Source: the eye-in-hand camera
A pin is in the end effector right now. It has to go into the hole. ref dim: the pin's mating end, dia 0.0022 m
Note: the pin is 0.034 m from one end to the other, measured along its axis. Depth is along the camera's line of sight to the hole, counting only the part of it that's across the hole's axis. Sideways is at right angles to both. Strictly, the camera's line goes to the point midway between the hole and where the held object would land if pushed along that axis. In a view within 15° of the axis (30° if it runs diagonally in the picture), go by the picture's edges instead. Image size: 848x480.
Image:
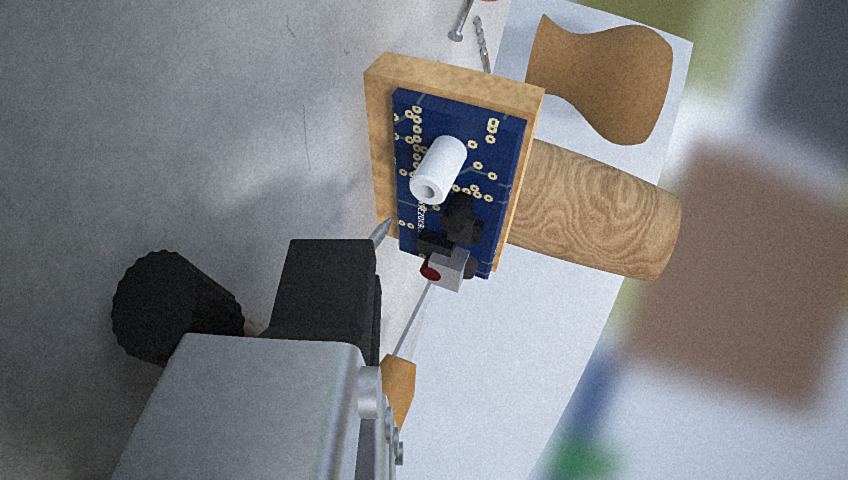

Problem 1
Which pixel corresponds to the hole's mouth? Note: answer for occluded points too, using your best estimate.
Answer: (426,191)
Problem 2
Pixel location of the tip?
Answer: (392,217)
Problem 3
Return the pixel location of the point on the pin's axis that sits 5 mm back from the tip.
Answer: (378,235)
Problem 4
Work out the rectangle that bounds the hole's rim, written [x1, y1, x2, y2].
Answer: [418, 184, 434, 198]
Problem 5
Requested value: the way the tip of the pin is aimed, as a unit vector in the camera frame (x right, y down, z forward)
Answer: [0.43, -0.67, 0.61]
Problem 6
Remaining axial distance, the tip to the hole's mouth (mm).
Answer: 5.9 mm
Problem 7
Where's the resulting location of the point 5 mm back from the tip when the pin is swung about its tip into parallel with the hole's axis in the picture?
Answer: (379,237)
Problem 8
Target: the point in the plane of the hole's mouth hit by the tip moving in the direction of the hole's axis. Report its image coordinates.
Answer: (405,194)
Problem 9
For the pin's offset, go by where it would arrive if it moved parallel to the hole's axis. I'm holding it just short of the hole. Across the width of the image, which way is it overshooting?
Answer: To the left.
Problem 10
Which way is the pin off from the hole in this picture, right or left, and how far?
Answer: Left, 3.0 mm
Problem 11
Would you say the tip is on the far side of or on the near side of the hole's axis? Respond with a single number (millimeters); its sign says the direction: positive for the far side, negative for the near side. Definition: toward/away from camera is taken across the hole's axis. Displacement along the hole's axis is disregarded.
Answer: +3.8
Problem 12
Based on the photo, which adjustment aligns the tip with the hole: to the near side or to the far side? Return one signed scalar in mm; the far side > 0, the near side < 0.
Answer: -3.8
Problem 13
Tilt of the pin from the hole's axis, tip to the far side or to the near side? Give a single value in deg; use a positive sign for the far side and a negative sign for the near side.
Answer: +3
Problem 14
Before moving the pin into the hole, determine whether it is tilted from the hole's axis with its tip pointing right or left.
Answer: right
